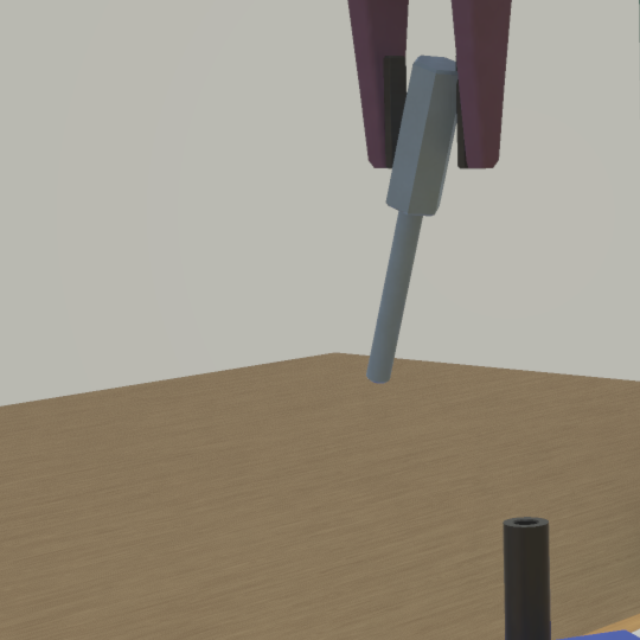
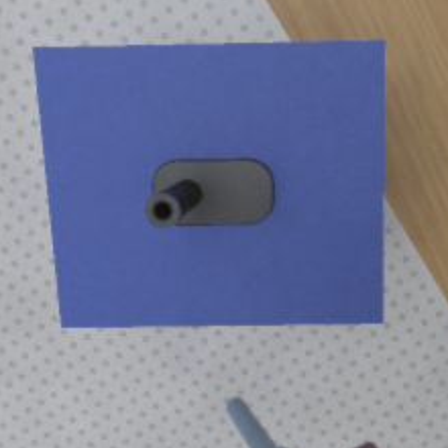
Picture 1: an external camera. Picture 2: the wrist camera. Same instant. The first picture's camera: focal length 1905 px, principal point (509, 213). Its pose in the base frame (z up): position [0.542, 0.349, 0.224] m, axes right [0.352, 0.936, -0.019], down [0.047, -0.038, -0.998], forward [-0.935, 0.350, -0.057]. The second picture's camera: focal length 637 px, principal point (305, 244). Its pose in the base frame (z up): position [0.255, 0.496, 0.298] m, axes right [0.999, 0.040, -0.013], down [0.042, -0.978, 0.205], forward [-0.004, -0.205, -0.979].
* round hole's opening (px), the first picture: (525, 522)
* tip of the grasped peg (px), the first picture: (377, 379)
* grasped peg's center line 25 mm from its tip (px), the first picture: (405, 240)
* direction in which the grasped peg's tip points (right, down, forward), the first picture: [-0.20, 0.92, 0.33]
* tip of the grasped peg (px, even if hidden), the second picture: (235, 406)
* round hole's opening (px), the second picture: (162, 210)
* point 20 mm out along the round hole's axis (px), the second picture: (139, 225)
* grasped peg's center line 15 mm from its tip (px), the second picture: (254, 434)
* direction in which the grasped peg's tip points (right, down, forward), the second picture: [-0.33, -0.10, 0.94]
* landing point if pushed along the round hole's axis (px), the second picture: (250, 349)
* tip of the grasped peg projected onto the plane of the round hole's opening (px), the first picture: (382, 567)
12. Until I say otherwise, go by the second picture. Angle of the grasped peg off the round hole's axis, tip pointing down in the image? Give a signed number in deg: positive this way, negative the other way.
+5.5
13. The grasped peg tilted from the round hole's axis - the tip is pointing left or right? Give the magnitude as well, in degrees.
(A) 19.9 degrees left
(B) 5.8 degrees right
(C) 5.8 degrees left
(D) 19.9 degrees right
A
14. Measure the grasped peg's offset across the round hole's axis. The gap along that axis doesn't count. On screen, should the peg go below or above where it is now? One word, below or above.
above
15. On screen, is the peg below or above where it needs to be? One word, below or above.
below
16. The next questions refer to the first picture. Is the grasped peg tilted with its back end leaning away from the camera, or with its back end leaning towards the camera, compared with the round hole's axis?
towards
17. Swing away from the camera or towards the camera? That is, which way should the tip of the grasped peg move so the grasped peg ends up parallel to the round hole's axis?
towards
